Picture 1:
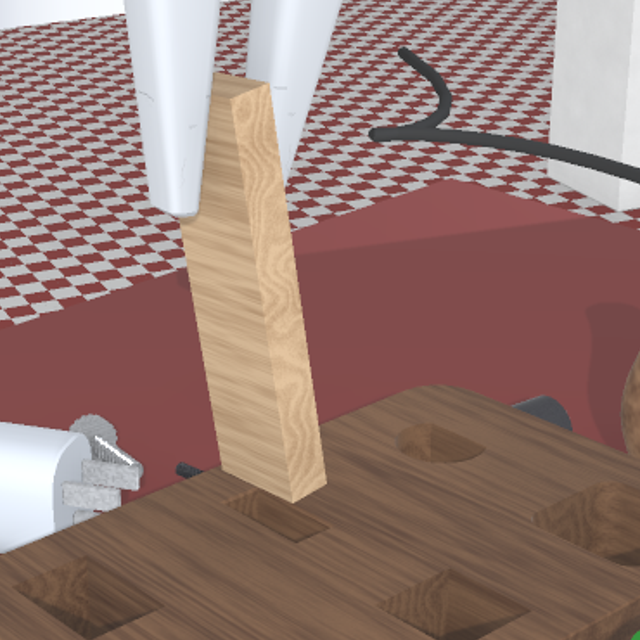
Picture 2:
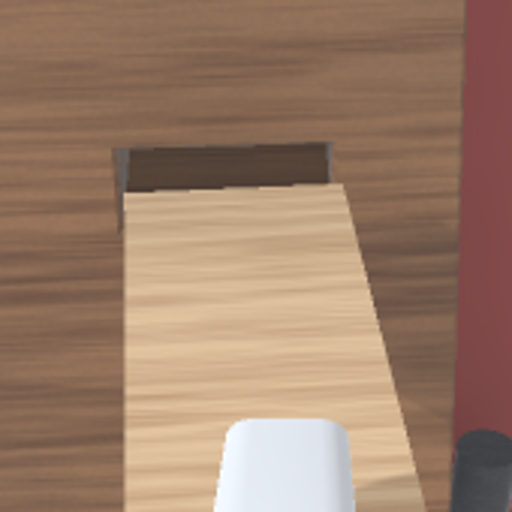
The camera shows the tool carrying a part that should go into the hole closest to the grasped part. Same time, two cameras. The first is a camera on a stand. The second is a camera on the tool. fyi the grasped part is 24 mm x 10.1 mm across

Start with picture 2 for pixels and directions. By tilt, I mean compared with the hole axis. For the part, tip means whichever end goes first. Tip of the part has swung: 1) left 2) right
1

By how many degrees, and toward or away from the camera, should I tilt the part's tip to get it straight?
7 degrees, toward the camera.

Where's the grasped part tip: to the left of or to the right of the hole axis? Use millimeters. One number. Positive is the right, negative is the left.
0.9

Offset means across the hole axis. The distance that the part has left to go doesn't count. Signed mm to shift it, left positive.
0.9 mm

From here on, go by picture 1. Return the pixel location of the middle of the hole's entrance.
(276, 513)

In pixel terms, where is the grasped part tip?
(273, 476)

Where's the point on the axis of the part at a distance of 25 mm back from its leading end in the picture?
(258, 378)

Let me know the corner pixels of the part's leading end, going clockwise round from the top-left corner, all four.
(222, 470), (255, 451), (326, 483), (292, 503)

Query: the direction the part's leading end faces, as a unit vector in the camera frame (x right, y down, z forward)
[0.18, 0.88, 0.45]

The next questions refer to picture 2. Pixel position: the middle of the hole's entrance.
(226, 188)

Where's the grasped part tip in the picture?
(235, 230)

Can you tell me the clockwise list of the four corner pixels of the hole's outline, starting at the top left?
(116, 152), (332, 145), (333, 224), (123, 230)

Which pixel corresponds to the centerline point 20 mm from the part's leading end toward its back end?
(245, 312)

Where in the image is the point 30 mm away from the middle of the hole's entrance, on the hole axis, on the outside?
(227, 339)

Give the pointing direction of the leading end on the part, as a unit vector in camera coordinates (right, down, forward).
[-0.10, -0.45, 0.89]

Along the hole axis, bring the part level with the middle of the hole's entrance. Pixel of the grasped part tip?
(234, 188)

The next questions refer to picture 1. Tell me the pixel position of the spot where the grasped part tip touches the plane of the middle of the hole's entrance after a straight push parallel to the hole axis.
(274, 512)

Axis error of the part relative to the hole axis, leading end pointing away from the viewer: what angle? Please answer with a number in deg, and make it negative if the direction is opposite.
3

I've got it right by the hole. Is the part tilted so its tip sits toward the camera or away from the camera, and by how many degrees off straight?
Tip away from the camera, 3°
